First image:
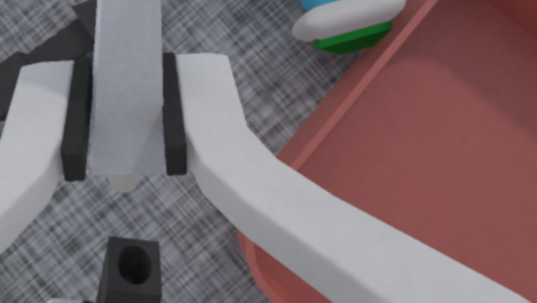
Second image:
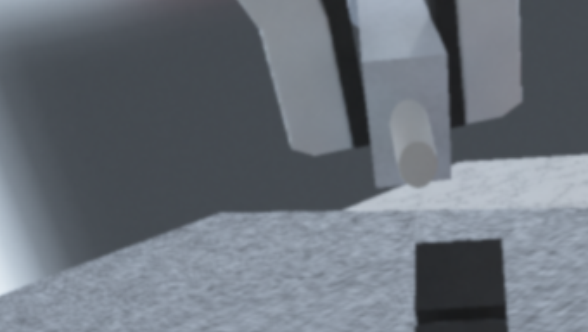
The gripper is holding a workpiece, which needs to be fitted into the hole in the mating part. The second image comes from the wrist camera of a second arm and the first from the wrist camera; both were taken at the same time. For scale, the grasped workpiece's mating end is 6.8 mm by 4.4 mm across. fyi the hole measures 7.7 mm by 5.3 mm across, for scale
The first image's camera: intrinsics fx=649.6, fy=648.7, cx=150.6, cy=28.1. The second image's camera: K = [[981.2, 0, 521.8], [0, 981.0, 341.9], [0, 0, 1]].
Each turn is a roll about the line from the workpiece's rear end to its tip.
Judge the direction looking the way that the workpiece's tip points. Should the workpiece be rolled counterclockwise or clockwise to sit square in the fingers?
Clockwise
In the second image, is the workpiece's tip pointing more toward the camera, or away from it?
Toward
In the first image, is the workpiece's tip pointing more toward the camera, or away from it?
Away
